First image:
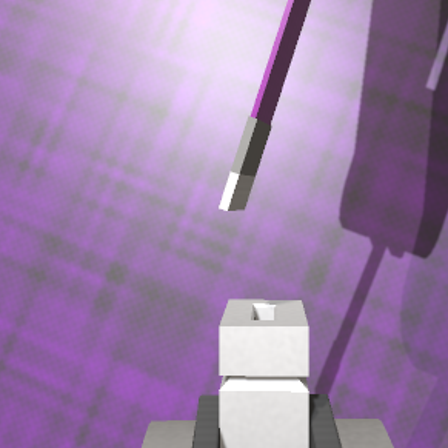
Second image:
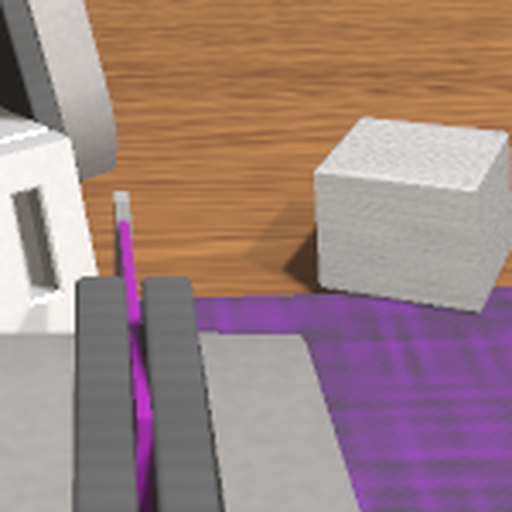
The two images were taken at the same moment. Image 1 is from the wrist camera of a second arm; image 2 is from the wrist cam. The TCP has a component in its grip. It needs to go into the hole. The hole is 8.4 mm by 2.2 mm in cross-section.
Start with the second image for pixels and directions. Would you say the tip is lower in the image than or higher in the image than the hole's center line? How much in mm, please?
Higher, 3 mm
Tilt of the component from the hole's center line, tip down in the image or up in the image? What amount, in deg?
Up, 1°
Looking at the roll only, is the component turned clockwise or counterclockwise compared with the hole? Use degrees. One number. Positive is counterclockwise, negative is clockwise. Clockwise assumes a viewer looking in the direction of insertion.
-12
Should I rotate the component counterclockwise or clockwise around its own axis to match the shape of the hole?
Counterclockwise
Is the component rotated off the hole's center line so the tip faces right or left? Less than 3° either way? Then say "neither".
Right
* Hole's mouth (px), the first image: (264, 311)
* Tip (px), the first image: (232, 209)
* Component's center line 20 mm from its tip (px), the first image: (289, 32)
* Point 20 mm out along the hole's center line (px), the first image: (263, 132)
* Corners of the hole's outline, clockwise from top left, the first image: (255, 304), (274, 304), (274, 319), (253, 319)
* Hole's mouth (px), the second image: (36, 245)
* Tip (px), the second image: (120, 240)
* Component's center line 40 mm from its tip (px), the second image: (138, 440)
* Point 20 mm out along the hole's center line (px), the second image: (121, 307)
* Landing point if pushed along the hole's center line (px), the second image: (72, 211)
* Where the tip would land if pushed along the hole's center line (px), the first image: (232, 314)
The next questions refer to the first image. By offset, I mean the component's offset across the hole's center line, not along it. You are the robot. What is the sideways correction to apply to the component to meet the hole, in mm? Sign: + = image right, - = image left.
+4 mm
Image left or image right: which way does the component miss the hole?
Image left
